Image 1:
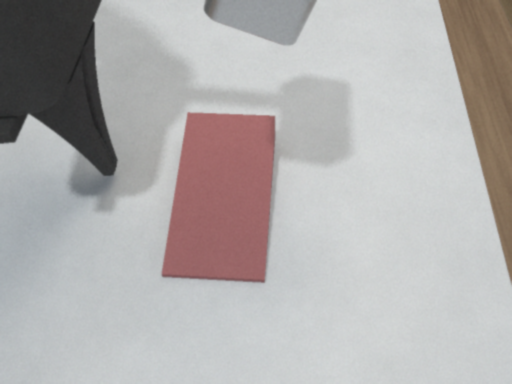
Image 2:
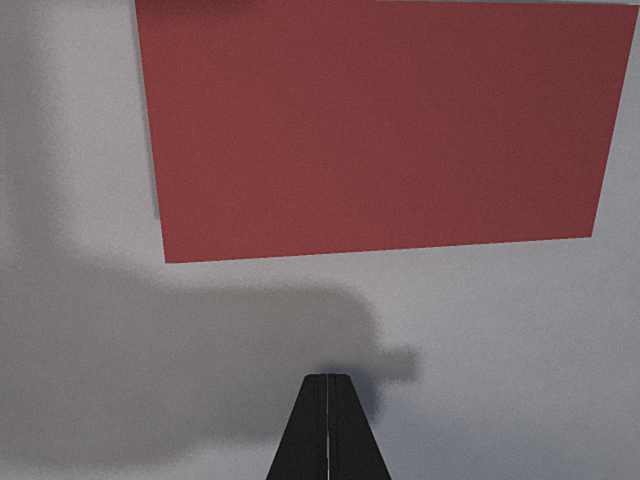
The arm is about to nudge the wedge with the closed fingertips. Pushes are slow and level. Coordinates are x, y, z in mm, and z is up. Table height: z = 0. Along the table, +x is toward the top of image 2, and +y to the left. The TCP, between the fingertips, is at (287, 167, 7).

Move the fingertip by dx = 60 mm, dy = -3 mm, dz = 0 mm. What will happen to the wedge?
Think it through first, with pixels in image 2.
The push goes from (327, 380) to (342, 160).
In image 2, it goes mostly up.
The center of mass is at (340, 132).
The push's line passes through the center of mass.
Pushing up, through the center of mass, slides it with almost no turn.
Answer: It slides along with almost no turn.
